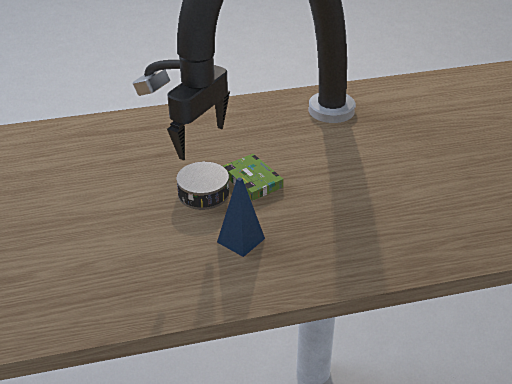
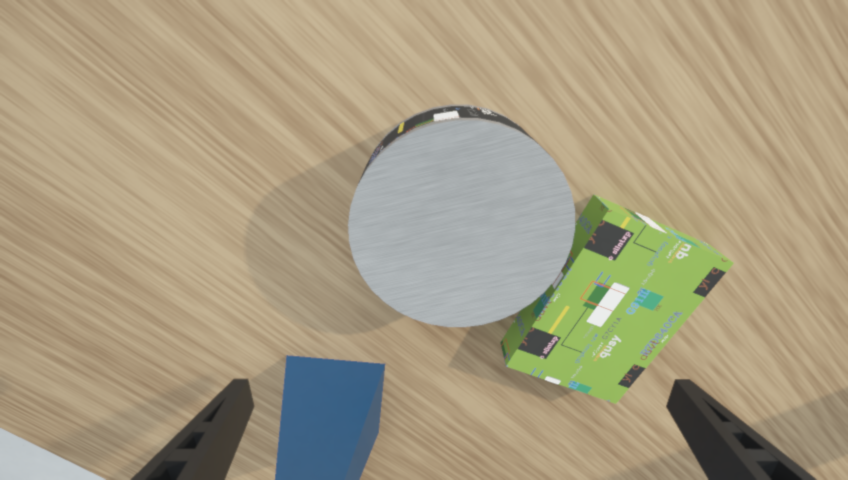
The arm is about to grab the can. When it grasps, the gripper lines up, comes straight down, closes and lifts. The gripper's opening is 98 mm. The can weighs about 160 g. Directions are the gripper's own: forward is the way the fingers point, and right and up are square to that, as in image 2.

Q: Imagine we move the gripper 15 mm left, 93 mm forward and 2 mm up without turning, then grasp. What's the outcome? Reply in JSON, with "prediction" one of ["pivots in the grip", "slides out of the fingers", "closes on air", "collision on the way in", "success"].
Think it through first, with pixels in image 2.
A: Open fingertips: [294, 223] and [524, 224]
Their height above the table: 14 mm
Way in: a finger hits the can at [534, 256].
Answer: {"prediction": "collision on the way in"}
